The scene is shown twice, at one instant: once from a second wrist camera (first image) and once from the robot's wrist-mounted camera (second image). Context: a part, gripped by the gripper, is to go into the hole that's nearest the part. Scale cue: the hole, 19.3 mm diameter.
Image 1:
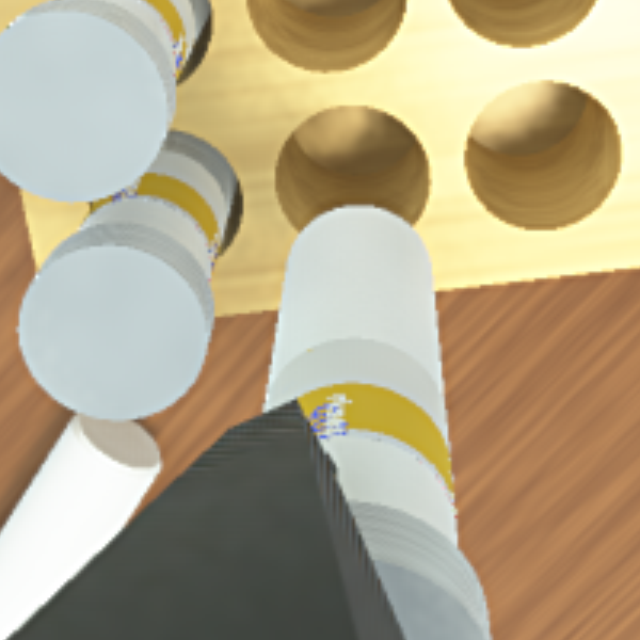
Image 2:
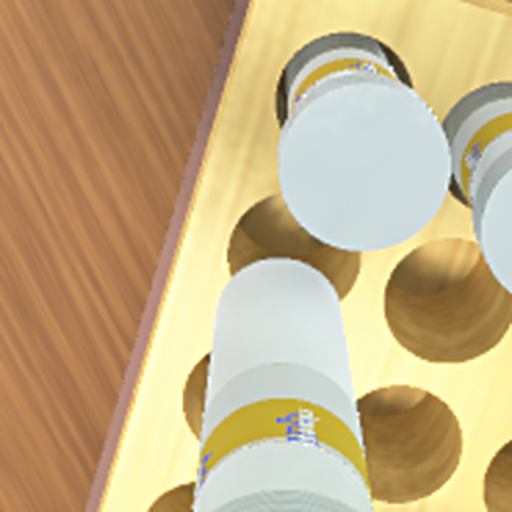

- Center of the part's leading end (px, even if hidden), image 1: (359, 271)
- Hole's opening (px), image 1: (352, 180)
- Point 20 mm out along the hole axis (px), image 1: (350, 236)
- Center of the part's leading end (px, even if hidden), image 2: (278, 316)
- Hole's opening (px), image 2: (294, 256)
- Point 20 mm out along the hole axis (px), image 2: (297, 302)
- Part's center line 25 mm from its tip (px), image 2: (280, 394)
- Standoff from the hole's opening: 25.1 mm
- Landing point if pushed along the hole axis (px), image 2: (277, 256)
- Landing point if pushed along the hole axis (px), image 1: (361, 197)

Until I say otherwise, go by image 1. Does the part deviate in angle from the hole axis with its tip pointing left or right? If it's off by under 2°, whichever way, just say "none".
none

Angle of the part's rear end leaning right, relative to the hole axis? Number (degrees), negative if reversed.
0

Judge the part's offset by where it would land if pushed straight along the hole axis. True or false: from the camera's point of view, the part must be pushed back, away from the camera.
False

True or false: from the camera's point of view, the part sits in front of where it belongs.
False
